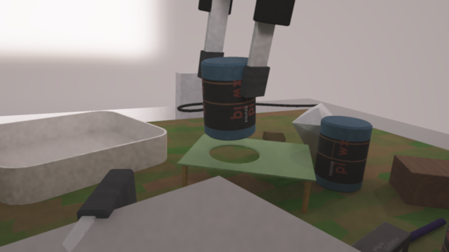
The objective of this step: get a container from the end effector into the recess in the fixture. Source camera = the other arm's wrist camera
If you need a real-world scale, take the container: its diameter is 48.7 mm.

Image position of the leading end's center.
(230, 131)

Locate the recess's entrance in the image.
(234, 152)

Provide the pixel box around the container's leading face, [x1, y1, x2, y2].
[206, 124, 253, 140]

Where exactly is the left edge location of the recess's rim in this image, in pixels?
(209, 151)

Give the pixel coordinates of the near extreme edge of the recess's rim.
(234, 162)

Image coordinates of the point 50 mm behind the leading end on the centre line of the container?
(228, 79)

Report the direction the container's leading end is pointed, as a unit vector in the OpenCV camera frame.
[0.03, 0.94, 0.34]

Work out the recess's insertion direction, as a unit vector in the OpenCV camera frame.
[-0.05, 0.96, 0.27]

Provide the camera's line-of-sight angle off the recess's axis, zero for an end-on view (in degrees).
70 deg

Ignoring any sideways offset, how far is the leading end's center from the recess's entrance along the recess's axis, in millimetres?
22.1 mm

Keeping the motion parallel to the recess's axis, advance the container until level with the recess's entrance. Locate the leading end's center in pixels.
(228, 153)

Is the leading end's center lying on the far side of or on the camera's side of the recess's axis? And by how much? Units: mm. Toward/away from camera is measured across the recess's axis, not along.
Unclear from this view: probably between 9.0 mm to the camera's side and 3.0 mm to the far side. A closer look or another angle would help.

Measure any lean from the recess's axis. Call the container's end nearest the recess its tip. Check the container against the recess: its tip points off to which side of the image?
Right

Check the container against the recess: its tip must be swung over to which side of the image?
Left

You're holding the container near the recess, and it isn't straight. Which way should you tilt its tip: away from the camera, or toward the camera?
toward

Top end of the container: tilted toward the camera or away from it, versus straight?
Toward

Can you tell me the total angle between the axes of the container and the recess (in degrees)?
6 deg
